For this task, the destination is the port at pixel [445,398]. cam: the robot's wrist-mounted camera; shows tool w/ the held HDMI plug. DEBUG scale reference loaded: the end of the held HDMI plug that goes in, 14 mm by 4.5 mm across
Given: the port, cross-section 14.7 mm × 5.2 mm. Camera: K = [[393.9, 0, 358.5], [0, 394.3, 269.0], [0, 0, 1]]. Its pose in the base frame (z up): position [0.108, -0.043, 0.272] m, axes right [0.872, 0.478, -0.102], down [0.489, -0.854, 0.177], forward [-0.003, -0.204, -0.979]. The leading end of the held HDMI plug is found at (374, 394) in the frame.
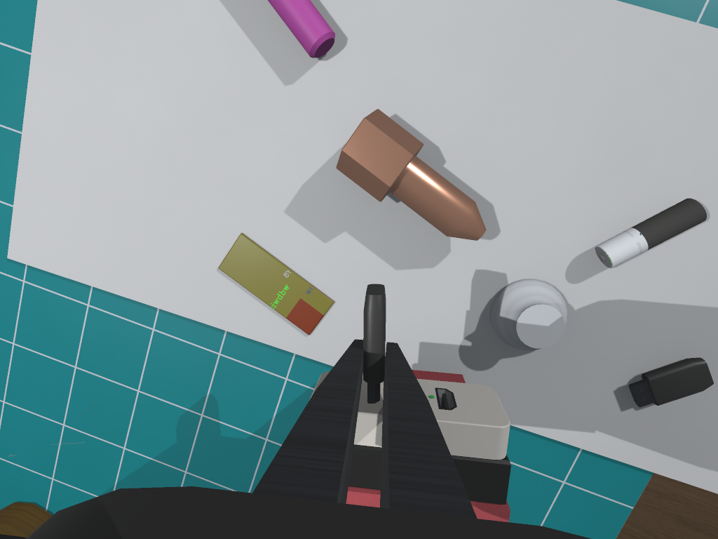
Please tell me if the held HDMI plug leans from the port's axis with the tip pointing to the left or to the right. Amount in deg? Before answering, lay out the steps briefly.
Tip at (374, 394)
30 mm back along its center line: (375, 317)
If it were straight, that would be at (378, 317)
The difference has a component of 3.6 px to the left
At about 2.77 px/mm, that's 3.6 / 2.77 = 1.3 mm
Its back end leans asin(1.3 / 30) = 2° that way, so its tip points to the right
=> Right, 2°
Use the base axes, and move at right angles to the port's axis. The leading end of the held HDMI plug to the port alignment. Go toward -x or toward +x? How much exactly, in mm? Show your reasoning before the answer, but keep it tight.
Move to the right ≈ 26.8 mm, along [0.90, 0.43, 0.06]
Move further from the camera ≈ 6.7 mm, along [0.06, 0.03, -1.00]
x: 26.8 × 0.9 + 6.7 × 0.06 = 24.5 mm
=> +x, 24.5 mm
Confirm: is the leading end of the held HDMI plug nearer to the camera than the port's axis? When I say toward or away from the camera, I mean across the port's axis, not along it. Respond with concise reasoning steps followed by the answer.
Tip at (374, 394), port at (445, 398)
Gap along the axis ≈ 1.6 mm
Pushed straight in, it lands at (373, 398)
Its miss has a component of 8.7 px nearer to the camera
Scale that way ≈ 1.3 px/mm
Offset = 8.7 / 1.3 = 6.7 mm
=> Yes
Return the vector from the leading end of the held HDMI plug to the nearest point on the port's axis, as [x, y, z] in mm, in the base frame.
[24.5, 11.8, -4.9]
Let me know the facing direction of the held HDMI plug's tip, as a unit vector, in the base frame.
[0.47, -0.88, -0.01]
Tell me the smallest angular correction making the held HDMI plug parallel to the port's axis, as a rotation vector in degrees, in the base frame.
[-1, 0, -3]
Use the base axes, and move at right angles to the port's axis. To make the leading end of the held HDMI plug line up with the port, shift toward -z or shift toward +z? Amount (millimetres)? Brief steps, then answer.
Move to the right ≈ 26.8 mm, along [0.90, 0.43, 0.06]
Move further from the camera ≈ 6.7 mm, along [0.06, 0.03, -1.00]
z: 26.8 × 0.06 + 6.7 × -1.0 = -5.1 mm
=> -z, 5.1 mm
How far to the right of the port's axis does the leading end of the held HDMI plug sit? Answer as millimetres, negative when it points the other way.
-26.8
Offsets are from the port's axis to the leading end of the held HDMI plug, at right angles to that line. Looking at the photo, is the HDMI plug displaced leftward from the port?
Yes
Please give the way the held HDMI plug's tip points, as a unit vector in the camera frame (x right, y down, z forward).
[0.00, 0.98, 0.19]
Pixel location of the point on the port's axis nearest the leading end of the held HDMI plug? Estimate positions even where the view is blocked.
(446, 394)
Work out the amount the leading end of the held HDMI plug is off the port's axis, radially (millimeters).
27.6 mm
